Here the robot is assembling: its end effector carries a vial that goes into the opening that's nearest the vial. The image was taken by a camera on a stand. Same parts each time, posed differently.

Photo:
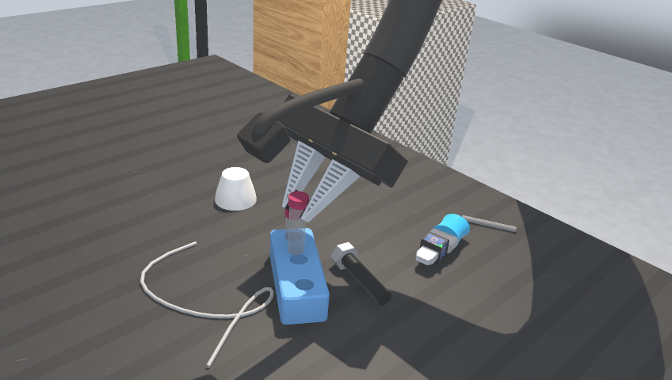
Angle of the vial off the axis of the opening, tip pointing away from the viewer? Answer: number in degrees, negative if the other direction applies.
-0.5

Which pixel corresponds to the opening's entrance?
(298, 258)

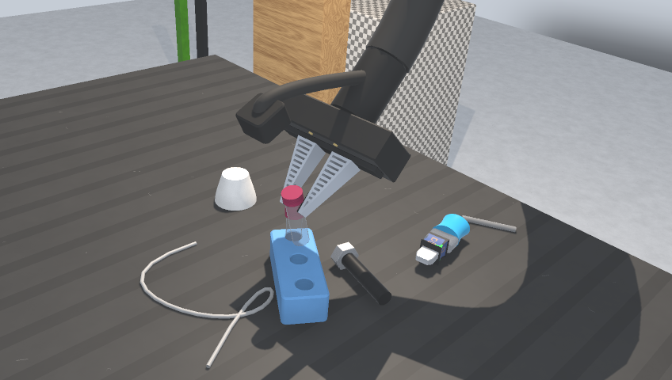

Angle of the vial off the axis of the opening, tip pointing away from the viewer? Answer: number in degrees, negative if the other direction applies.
11.3

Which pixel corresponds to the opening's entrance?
(298, 258)

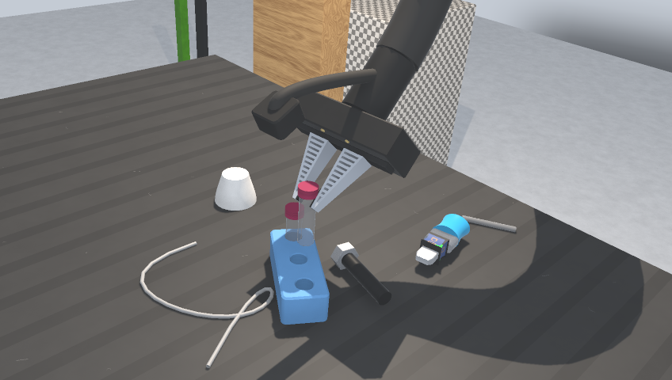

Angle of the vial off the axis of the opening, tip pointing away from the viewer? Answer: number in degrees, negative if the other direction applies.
-0.2

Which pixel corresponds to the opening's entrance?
(298, 258)
